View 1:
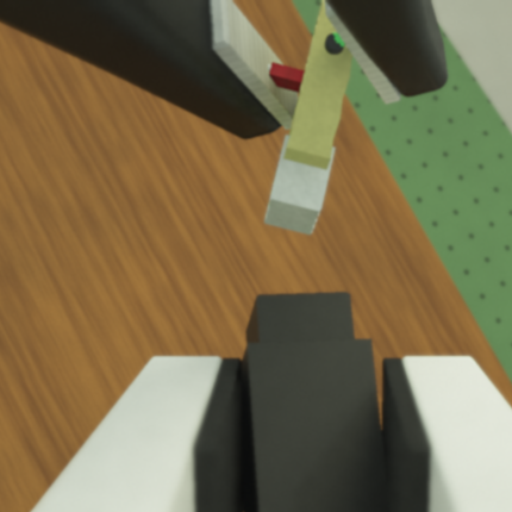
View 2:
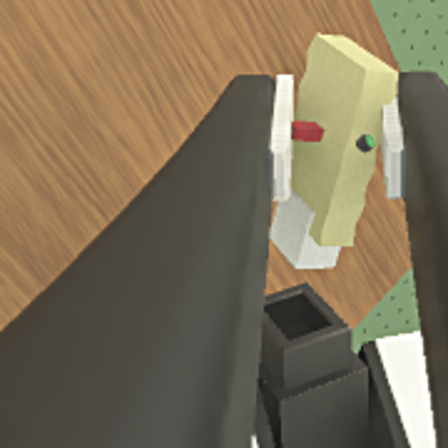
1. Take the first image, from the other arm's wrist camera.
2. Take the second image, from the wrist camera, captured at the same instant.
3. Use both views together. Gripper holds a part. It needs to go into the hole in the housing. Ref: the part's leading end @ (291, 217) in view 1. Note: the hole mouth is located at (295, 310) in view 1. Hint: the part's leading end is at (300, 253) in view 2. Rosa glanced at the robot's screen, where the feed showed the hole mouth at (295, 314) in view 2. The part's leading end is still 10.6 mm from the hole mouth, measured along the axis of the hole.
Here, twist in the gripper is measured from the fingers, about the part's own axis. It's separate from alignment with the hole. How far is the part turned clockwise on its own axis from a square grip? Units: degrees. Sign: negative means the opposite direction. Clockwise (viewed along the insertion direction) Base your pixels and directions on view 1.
-30
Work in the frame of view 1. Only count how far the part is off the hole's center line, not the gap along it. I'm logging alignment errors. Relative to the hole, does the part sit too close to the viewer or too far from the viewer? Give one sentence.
It sits too close to the viewer.
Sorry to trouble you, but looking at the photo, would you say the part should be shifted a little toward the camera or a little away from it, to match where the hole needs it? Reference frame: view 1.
away
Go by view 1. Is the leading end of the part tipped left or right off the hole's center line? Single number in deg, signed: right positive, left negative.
-17
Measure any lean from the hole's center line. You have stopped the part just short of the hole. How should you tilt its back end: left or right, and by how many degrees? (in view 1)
Left, 17°
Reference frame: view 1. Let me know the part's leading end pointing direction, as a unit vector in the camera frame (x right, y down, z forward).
[-0.21, 0.94, -0.28]
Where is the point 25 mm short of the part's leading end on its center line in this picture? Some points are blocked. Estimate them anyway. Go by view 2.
(349, 76)
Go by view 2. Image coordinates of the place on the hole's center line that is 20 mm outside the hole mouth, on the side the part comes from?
(290, 183)
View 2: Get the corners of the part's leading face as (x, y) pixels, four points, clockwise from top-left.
(268, 237), (305, 237), (334, 268), (295, 269)
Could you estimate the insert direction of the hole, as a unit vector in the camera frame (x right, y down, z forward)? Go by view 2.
[0.04, 0.95, 0.30]
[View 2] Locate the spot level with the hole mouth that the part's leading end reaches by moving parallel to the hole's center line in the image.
(303, 321)
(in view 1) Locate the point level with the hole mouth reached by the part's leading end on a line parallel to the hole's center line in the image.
(298, 304)
